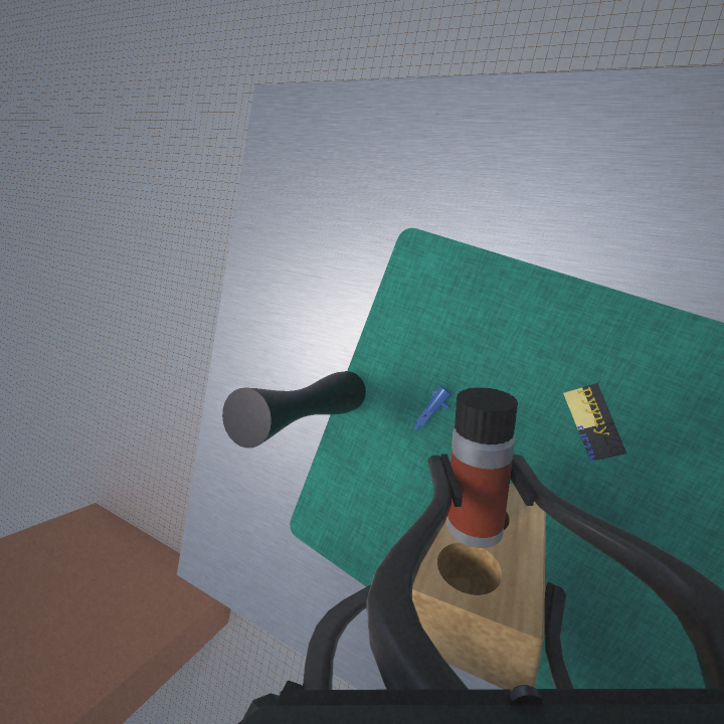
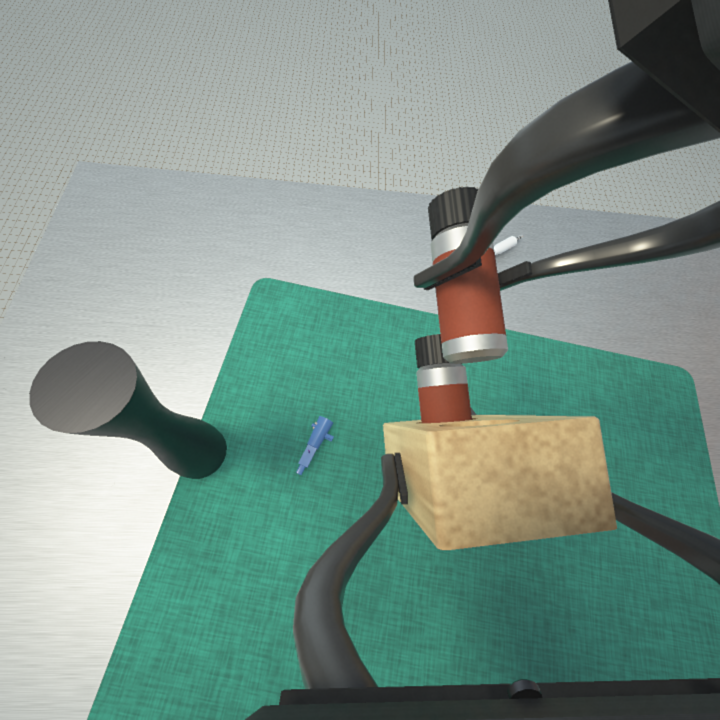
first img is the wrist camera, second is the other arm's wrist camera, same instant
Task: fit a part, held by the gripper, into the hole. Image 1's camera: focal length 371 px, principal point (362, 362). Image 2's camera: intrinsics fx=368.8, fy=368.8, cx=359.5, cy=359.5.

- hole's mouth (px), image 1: (468, 566)
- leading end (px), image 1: (474, 530)
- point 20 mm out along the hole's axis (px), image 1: (472, 528)
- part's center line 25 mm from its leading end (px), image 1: (479, 476)
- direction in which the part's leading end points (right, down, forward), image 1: [0.02, 0.95, 0.32]
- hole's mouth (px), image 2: (478, 423)
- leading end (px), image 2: (475, 360)
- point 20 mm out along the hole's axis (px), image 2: (470, 363)
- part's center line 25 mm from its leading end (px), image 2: (466, 288)
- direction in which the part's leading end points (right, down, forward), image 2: [0.08, 0.99, -0.13]
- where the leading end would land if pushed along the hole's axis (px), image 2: (483, 422)
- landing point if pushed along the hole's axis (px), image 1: (470, 571)
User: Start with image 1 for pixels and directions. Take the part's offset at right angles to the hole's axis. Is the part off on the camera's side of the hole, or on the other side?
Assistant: the camera's side
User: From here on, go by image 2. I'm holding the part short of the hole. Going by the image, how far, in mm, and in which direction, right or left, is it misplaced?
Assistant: 1.7 mm, right
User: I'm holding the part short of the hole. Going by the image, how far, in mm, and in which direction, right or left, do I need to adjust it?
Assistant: 1.7 mm, left
